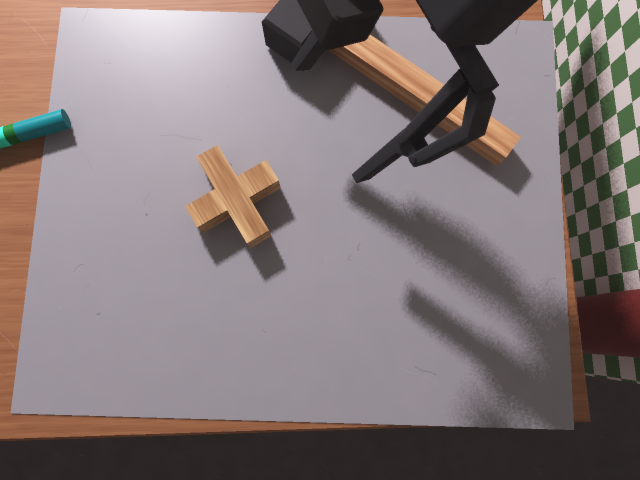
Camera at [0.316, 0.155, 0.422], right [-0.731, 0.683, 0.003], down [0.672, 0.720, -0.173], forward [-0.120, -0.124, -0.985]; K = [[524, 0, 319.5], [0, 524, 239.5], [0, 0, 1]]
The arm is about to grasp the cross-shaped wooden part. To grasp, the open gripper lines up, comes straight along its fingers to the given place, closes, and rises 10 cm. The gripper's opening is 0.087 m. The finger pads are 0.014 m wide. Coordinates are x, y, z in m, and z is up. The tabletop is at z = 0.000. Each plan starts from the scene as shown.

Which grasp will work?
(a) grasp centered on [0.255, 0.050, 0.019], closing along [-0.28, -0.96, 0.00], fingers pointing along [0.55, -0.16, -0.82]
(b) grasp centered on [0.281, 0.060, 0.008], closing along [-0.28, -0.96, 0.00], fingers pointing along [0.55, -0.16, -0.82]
(b)
